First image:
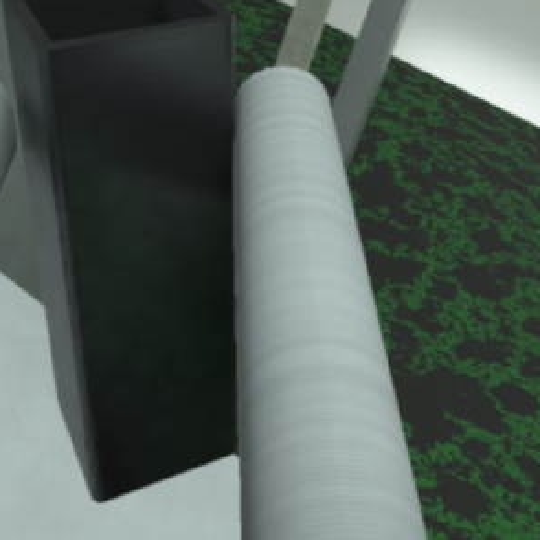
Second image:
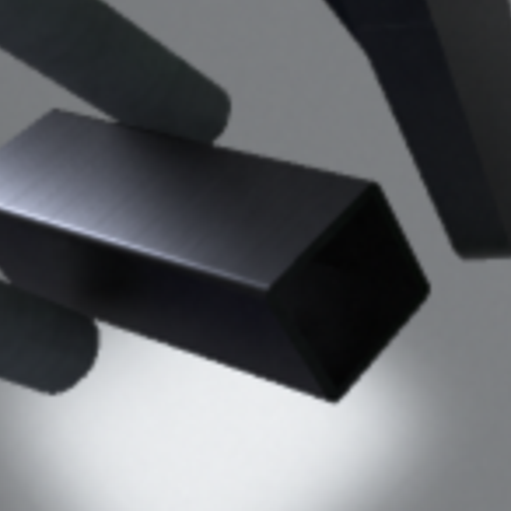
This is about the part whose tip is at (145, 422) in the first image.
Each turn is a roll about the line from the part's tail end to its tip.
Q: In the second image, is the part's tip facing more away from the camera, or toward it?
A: toward

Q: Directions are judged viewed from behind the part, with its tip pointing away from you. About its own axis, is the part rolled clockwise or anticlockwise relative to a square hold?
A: anticlockwise

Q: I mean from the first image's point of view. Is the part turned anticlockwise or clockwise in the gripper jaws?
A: anticlockwise
